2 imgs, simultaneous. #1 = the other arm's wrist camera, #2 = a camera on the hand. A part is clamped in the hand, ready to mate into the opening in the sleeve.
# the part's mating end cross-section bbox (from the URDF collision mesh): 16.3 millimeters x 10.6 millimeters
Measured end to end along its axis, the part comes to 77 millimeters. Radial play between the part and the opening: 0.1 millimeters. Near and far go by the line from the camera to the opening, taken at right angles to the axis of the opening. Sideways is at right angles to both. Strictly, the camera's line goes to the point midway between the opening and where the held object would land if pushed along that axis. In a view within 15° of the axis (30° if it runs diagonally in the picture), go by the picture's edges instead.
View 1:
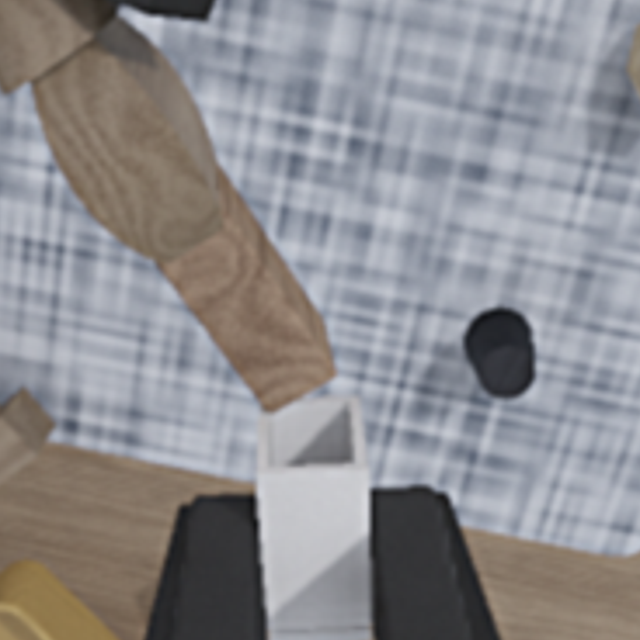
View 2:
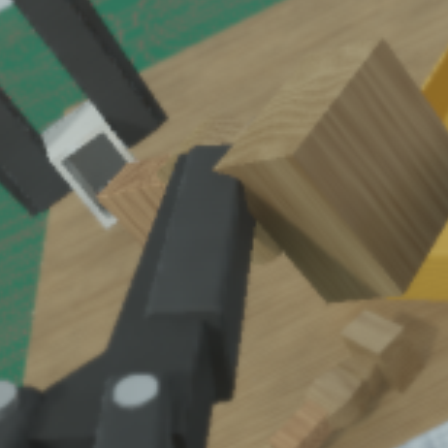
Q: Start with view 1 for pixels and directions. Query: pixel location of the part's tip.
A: (299, 368)
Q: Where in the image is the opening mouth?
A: (310, 432)
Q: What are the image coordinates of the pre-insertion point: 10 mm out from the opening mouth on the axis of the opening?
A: (307, 363)
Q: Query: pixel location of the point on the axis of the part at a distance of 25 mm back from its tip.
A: (191, 215)
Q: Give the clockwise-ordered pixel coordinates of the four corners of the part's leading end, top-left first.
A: (264, 361), (326, 324), (337, 376), (270, 415)
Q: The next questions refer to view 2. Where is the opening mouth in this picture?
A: (105, 176)
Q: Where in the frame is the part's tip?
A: (135, 207)
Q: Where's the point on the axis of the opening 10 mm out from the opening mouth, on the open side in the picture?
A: (111, 188)
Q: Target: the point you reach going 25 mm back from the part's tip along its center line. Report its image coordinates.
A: (201, 196)
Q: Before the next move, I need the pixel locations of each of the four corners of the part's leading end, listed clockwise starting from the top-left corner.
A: (126, 165), (172, 216), (144, 250), (96, 198)
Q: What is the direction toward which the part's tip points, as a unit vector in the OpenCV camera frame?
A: [-0.68, 0.14, 0.72]
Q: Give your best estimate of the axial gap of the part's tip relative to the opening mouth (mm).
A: 5.3
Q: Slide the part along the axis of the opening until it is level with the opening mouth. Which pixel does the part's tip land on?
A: (131, 200)
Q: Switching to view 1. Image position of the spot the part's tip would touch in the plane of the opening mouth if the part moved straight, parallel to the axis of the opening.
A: (301, 403)
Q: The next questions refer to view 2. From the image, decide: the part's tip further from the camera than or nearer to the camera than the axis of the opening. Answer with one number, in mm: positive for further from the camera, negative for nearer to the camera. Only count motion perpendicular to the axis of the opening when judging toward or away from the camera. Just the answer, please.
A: 7.7
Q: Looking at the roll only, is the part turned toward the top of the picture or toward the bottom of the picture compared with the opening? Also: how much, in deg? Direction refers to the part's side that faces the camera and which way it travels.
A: 3° down
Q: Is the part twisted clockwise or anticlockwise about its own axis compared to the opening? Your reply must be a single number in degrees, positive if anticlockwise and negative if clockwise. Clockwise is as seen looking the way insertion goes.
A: 3
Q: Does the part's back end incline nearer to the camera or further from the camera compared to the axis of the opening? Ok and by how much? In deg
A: 8° nearer
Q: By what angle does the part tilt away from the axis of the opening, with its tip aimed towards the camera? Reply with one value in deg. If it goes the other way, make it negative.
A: -8
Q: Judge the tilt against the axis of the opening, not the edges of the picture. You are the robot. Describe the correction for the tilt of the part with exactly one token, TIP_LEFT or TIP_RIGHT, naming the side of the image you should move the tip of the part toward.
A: TIP_RIGHT
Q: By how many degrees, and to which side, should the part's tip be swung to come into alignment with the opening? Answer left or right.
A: 28 degrees, right
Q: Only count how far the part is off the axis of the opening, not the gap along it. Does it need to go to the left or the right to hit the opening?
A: left
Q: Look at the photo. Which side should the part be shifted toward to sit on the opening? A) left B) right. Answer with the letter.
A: A
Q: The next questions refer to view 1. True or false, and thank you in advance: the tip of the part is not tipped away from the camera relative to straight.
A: False
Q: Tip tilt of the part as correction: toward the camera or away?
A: As correction, the tip should be tilted 3° toward the camera.
